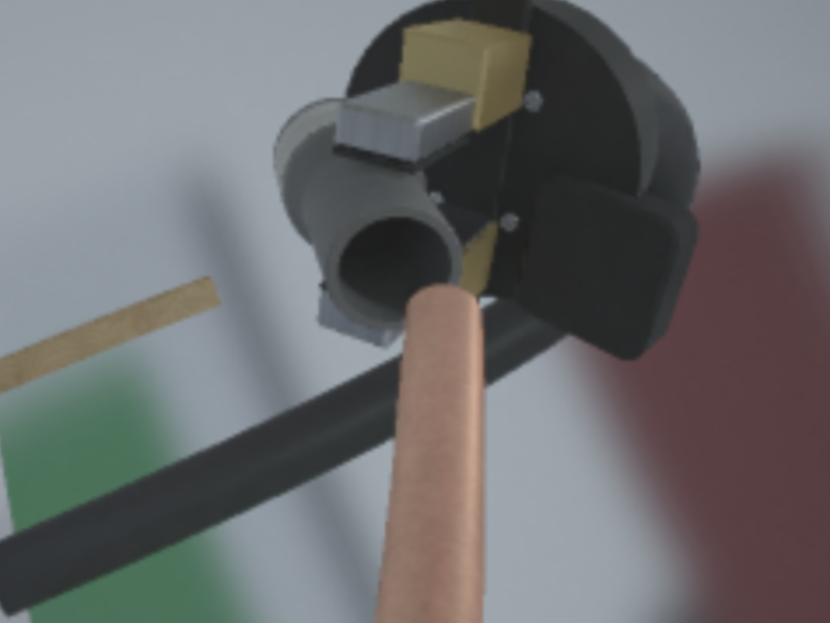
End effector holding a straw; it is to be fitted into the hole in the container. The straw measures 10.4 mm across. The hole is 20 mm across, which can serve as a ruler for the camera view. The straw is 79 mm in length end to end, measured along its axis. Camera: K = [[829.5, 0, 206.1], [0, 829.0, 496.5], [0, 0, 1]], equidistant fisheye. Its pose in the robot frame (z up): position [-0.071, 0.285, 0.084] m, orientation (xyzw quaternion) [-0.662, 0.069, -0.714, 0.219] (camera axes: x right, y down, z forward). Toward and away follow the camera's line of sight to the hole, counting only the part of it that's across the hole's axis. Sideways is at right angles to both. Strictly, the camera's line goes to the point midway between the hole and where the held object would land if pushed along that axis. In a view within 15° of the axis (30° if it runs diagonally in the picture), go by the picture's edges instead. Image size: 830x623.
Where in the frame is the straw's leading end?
[443, 316]

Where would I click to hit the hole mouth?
[395, 270]

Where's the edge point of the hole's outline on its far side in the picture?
[418, 315]

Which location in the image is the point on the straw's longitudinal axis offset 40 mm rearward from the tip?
[434, 549]

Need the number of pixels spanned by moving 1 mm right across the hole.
5.8

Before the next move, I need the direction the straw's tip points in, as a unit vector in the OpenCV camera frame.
[0.22, -0.74, 0.64]

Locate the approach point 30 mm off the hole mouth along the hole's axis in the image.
[439, 363]

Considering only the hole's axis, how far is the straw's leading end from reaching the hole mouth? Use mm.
30 mm

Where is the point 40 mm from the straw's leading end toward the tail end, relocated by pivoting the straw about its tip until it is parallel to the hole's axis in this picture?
[541, 516]

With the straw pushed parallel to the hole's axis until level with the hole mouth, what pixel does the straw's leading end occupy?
[396, 231]

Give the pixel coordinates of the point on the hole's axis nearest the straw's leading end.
[439, 362]

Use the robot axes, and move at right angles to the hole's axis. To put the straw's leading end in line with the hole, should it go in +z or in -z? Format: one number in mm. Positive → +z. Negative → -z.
-1

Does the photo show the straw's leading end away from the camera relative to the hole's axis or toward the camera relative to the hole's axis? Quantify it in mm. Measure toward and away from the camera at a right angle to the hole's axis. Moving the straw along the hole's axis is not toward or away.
toward, 7 mm

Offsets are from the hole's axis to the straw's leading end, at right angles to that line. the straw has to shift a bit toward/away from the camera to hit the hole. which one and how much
away, 7 mm

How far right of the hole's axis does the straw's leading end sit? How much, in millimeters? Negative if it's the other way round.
3

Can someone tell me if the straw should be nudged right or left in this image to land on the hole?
It should be nudged left.

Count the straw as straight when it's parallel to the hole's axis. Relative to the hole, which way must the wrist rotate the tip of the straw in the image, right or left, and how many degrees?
Left, 16 degrees

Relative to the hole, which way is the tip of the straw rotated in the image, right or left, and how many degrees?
Right, 16 degrees

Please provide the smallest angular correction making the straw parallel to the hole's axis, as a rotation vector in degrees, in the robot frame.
[-11, 11, -5]

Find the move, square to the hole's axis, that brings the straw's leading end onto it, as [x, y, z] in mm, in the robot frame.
[5.9, -4.3, -1.1]

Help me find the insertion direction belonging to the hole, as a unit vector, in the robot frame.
[0.59, 0.74, 0.32]
